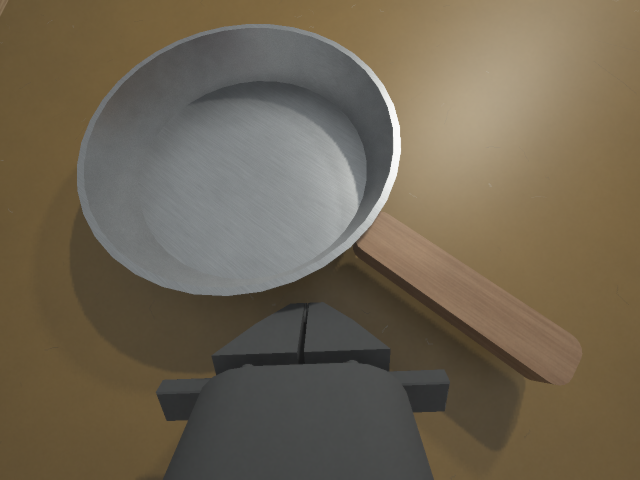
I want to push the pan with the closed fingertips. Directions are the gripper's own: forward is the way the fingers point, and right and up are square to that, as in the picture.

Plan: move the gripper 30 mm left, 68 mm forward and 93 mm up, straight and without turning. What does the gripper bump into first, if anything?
The pan

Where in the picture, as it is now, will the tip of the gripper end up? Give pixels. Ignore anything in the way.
[250, 115]
